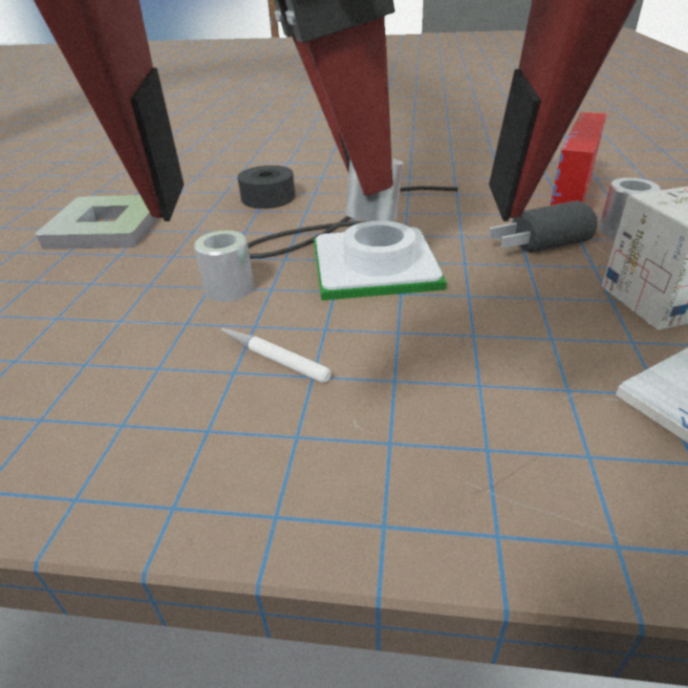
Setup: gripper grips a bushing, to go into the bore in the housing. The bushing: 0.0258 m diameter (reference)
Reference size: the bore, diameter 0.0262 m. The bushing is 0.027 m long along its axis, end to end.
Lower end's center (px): [370, 215]
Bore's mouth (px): [379, 235]
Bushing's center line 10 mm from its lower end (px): [372, 195]
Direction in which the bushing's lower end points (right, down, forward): [-0.08, 0.91, 0.41]
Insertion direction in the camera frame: [0.04, 0.80, 0.60]
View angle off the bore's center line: 65°
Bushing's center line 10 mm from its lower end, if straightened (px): [370, 196]
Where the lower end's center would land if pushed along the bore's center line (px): [371, 235]
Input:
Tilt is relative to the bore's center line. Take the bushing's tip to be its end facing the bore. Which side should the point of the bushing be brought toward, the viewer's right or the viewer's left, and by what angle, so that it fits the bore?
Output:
The viewer's right, 6°
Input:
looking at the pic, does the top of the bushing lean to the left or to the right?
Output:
right
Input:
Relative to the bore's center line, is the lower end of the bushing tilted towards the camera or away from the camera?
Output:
Towards
